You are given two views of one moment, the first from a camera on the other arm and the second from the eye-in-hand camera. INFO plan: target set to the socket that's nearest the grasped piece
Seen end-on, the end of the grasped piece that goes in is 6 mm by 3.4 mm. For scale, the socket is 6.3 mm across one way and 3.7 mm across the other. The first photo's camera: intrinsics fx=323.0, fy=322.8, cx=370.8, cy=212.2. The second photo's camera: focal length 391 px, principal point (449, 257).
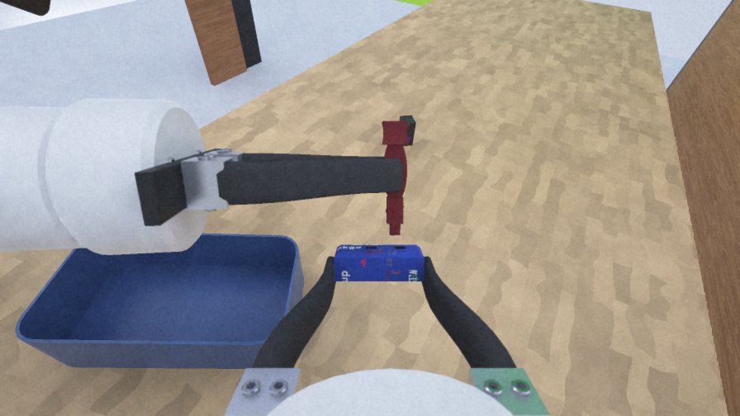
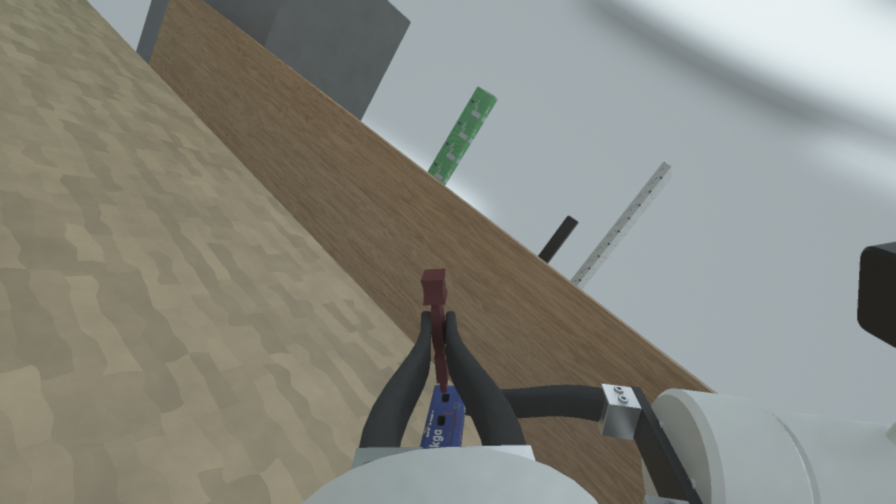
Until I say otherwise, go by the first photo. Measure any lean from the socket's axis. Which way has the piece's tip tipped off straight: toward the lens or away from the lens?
Toward the lens, by 3°.

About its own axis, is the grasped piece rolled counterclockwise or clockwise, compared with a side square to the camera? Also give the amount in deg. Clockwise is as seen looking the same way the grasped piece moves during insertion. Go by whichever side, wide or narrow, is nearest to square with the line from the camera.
Can't tell exactly from this view: probably between 15° clockwise and 29° counterclockwise. A closer look or another angle would help.

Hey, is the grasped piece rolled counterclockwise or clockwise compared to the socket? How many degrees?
Counterclockwise, 2°

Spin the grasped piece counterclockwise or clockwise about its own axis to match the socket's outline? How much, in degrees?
Clockwise, 2°

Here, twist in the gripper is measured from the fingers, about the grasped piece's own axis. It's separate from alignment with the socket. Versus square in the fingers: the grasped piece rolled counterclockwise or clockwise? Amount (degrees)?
Clockwise, 7°
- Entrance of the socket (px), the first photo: (399, 247)
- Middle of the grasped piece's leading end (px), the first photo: (394, 234)
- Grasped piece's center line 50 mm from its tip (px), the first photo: (394, 142)
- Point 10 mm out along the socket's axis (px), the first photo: (400, 230)
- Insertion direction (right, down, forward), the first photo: [0.00, 0.97, 0.24]
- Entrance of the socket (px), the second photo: (445, 397)
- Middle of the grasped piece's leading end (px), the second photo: (444, 388)
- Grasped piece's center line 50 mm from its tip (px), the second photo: (435, 296)
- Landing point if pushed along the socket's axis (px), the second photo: (444, 401)
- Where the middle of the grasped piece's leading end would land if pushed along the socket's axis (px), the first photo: (394, 247)
